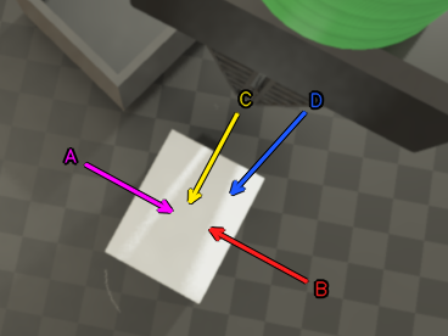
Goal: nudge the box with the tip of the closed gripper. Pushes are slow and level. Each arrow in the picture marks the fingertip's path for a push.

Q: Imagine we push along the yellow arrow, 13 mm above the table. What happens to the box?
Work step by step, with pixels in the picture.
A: The push goes from (237, 114) to (190, 201).
In the picture, it goes mostly down.
The center of mass is at (183, 215).
The push's line passes through the center of mass.
Pushing down, through the center of mass, slides it with almost no turn.
Answer: It slides along with almost no turn.
